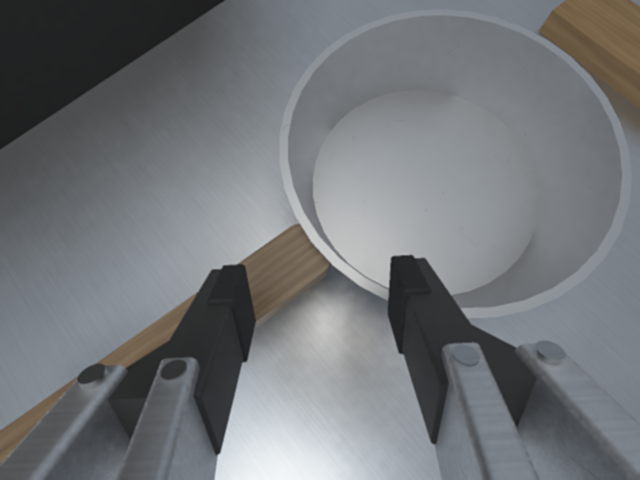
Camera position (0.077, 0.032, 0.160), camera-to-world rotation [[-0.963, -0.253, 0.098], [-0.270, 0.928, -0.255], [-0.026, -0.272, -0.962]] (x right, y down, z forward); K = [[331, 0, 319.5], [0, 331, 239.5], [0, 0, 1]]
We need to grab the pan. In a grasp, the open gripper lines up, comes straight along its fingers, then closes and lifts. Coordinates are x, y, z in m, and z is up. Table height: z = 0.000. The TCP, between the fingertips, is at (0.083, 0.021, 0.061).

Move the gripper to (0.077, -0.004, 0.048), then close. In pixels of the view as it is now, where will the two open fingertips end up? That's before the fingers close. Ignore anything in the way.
(296, 235) and (412, 228)

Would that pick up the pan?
No.
